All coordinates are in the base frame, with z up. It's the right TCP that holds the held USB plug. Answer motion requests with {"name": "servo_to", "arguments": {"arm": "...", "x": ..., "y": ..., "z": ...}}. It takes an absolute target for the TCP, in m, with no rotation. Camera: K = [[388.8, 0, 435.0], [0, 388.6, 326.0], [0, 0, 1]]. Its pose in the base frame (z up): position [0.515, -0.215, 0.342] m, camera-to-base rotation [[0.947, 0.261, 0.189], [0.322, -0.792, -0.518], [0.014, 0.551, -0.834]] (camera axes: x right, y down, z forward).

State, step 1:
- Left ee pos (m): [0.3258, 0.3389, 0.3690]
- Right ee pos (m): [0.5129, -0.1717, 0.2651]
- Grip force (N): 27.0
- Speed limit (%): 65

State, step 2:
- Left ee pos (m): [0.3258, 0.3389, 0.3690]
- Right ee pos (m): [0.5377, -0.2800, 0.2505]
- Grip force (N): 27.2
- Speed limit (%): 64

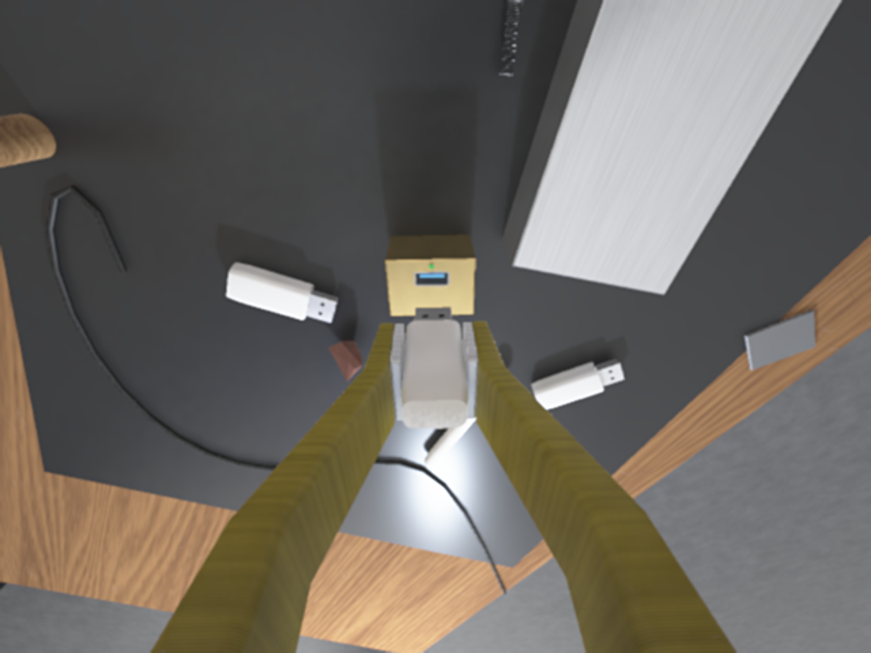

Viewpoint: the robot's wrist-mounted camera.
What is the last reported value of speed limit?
64%

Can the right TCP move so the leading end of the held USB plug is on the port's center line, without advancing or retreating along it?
{"name": "servo_to", "arguments": {"arm": "right", "x": 0.5373, "y": -0.2800, "z": 0.2505}}
